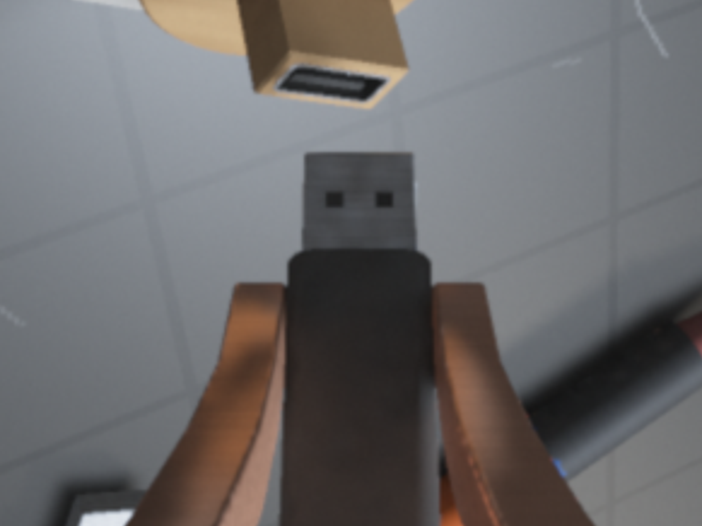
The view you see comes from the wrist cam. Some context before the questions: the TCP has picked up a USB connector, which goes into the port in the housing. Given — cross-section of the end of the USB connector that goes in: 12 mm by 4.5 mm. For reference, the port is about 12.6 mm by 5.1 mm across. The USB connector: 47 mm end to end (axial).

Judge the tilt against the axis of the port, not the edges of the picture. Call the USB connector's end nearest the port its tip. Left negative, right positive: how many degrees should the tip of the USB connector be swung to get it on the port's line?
-12°

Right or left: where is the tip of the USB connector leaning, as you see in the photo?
right

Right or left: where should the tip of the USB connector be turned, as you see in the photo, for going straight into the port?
left

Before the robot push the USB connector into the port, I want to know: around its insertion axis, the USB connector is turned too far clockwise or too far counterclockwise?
Too far counterclockwise

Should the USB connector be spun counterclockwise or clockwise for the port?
Clockwise

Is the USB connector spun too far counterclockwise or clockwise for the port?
Counterclockwise

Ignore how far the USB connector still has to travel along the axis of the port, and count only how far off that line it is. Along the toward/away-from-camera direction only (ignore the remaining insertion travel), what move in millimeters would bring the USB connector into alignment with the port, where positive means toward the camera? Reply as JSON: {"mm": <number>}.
{"mm": -2.8}

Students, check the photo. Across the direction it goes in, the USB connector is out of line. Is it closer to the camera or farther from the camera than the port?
Closer

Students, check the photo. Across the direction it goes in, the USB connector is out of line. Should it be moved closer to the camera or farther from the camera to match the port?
Farther

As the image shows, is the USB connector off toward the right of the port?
Yes

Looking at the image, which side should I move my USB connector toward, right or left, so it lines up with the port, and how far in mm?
Left, 1.0 mm

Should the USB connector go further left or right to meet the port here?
left
